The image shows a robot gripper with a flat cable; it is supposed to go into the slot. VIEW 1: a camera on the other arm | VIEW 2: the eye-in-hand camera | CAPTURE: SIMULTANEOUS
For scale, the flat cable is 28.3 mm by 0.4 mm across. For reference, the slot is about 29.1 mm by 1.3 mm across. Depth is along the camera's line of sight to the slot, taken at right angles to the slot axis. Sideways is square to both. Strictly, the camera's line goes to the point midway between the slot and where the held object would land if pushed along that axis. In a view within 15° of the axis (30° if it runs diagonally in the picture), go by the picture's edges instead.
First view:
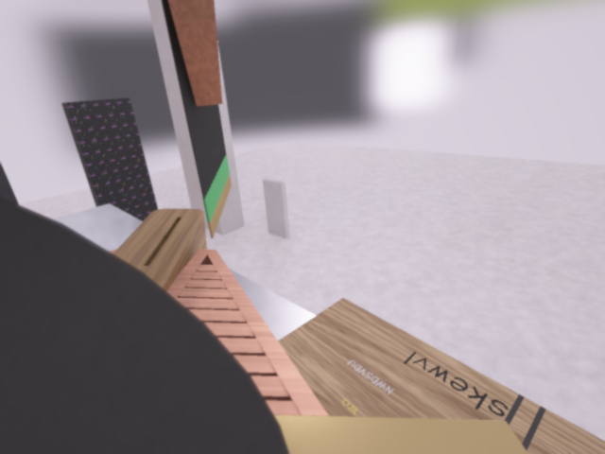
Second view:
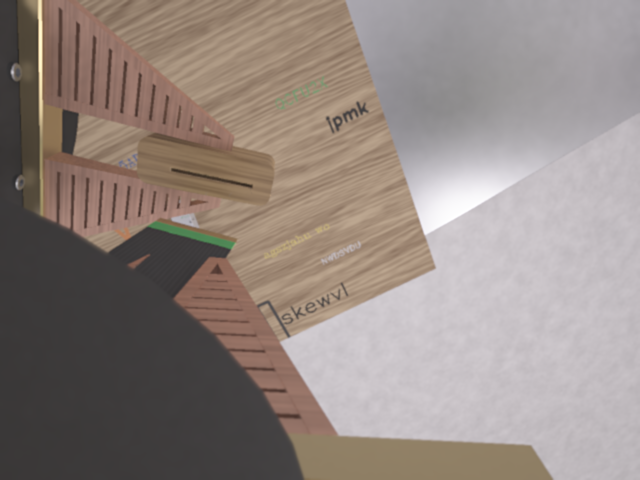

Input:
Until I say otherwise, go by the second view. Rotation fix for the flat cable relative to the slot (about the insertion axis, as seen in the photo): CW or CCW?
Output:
CCW

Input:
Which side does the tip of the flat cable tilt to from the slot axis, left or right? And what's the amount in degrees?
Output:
Right, 9 deg

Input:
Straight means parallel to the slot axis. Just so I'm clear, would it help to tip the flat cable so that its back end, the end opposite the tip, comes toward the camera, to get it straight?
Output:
No

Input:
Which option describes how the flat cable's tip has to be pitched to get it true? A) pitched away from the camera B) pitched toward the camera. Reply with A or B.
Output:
B

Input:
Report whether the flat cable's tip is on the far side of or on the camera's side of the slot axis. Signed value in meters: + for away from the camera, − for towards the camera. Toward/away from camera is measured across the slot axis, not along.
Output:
0.016

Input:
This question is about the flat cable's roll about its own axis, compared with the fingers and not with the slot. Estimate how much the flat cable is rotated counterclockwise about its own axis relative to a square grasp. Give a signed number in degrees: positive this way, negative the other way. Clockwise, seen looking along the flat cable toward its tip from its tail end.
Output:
-13
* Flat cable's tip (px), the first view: (222, 208)
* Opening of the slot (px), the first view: (165, 237)
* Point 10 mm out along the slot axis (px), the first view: (160, 203)
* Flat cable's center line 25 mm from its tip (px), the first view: (205, 110)
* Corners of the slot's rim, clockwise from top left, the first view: (177, 216), (181, 216), (148, 265), (143, 265)
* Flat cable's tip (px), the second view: (199, 228)
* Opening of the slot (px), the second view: (212, 178)
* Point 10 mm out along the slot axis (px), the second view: (207, 186)
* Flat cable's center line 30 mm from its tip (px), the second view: (164, 262)
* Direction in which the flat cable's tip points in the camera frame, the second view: [0.01, -0.34, 0.94]
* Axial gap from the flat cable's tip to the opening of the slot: 0.009 m
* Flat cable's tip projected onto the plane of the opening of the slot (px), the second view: (204, 218)
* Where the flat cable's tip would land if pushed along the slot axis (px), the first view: (224, 239)

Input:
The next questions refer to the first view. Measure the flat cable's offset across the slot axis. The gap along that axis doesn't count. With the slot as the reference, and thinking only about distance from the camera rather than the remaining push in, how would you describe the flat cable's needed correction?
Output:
Further from the camera

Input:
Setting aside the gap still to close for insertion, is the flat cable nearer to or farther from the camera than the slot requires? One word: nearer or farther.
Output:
nearer

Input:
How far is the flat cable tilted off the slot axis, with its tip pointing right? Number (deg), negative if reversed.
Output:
6
